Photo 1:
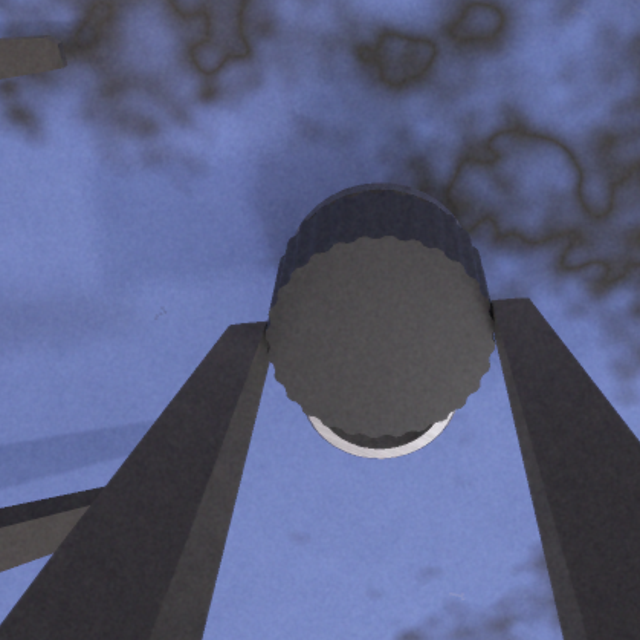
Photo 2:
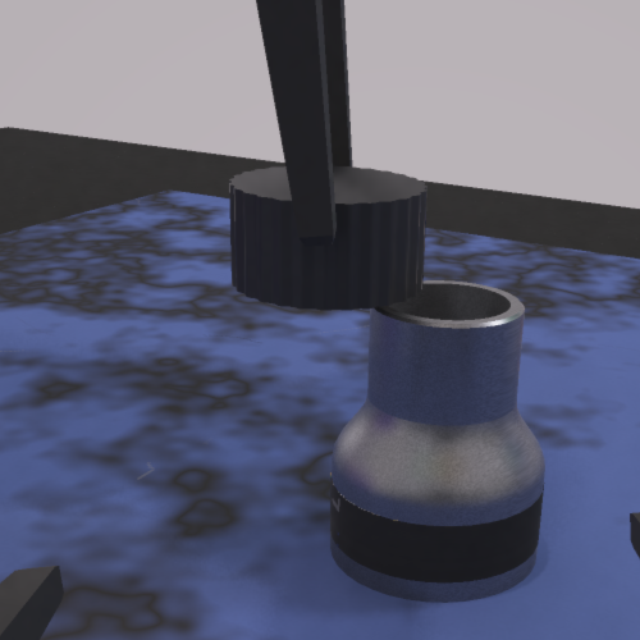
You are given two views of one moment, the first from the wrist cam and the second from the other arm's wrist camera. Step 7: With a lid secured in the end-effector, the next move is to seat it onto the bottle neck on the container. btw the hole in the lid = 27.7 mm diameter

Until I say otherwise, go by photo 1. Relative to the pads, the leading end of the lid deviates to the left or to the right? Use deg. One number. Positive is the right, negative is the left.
0

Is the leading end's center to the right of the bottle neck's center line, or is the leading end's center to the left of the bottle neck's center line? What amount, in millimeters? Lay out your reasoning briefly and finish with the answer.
Leading end at [381, 287], bottle neck at [380, 394]
Gap along the axis ≈ 1.7 mm
Pushed straight on, it lands at [381, 282]
Its miss has a component of 0.7 px to the right
Scale that way ≈ 6.12 px/mm
Offset = 0.7 / 6.12 = 0.1 mm
Answer: 0.1 mm right

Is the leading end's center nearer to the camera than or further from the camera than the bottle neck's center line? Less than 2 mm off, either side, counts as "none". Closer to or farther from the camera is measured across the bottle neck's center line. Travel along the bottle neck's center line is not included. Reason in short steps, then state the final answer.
Photo 1: leading end at [381, 287], bottle neck at [380, 394]
Photo 2: leading end at [327, 282], bottle neck at [447, 300]
Let g be the gap along the axis, d the offset away from photo 1's camera, and s the offset to the right in photo 1
s ≈ 0.1 mm
In photo 1 it looks -16.7 mm out along the axis: 0.54 g + 0.84 d = -16.7
In photo 2 it looks 2.1 mm out along the axis: 0.96 g - 0.02 d + 0.29 s = 2.1
Solving: g = 1.7 mm, d = -21.0 mm
Answer: Nearer
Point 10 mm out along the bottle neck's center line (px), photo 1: [380, 429]
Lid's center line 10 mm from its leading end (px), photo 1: [381, 317]
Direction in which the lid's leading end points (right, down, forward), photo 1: [-0.06, -0.38, 0.93]
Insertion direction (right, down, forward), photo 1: [-0.06, -0.38, 0.93]
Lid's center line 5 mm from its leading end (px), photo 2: [328, 253]
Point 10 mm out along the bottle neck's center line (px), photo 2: [450, 243]
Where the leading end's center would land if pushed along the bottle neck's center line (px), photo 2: [327, 291]
